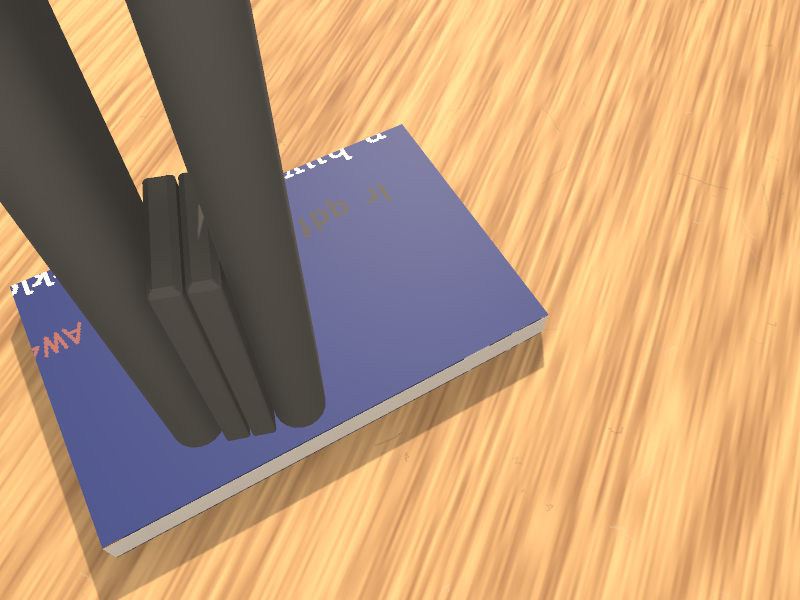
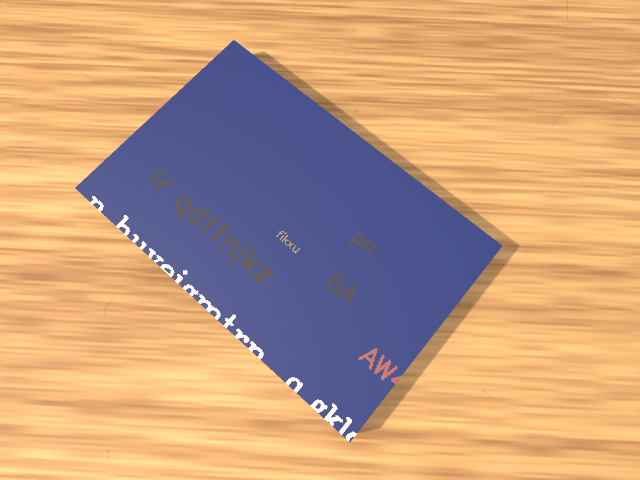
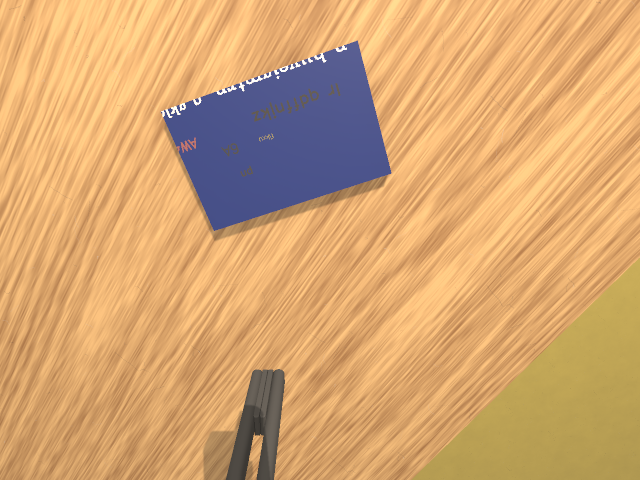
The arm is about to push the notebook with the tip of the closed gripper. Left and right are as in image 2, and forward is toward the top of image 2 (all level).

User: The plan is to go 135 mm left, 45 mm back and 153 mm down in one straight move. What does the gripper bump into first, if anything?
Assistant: The notebook
